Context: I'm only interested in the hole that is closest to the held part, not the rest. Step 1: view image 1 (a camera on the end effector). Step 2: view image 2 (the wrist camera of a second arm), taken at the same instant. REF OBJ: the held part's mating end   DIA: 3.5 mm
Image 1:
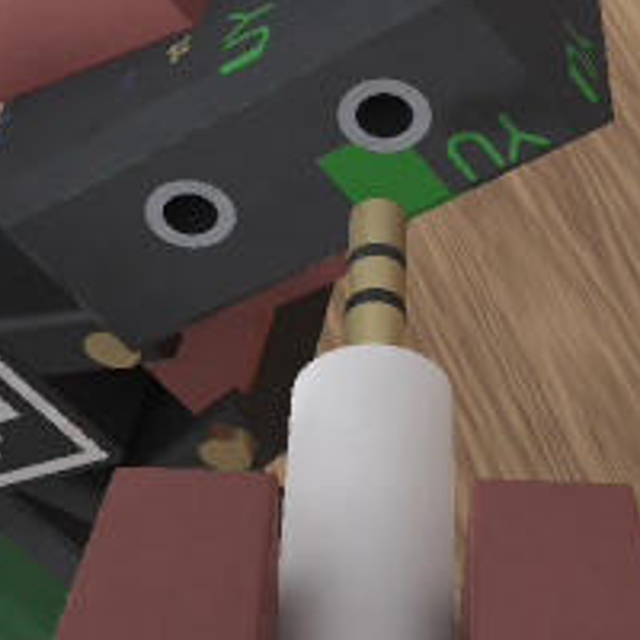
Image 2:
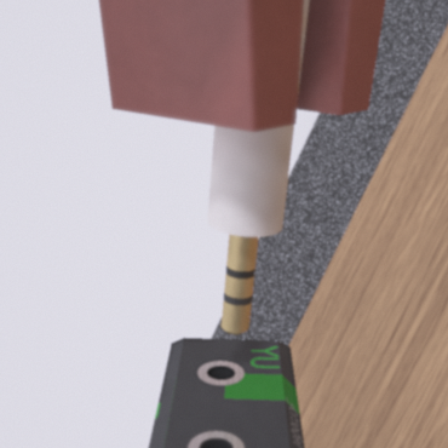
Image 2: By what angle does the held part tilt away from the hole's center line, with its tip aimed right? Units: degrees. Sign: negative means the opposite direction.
-3
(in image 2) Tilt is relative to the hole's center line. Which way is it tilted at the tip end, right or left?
left
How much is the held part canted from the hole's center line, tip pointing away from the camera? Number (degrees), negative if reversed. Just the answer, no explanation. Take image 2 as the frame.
1
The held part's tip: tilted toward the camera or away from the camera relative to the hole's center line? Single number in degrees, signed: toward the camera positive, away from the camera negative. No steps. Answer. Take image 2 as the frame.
-1
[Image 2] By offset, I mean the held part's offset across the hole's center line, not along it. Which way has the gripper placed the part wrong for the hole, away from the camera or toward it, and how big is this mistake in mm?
Toward the camera, 1.2 mm.
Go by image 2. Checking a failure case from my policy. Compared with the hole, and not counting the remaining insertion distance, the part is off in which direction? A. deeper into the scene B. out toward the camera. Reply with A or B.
B
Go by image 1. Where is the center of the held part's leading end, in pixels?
[378, 212]
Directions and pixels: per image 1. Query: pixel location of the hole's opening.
[384, 115]
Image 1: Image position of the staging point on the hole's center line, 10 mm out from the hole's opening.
[379, 223]
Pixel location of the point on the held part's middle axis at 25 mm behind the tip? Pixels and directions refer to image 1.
[366, 576]
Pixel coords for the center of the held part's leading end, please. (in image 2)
[234, 330]
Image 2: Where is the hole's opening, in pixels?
[221, 373]
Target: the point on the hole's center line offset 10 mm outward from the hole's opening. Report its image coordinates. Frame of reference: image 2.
[223, 302]
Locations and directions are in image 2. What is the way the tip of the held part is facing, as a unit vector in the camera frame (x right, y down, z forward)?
[-0.09, 0.93, 0.35]
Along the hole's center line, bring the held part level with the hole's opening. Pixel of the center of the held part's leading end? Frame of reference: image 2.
[232, 378]
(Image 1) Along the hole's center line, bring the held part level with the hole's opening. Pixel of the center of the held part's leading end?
[382, 139]
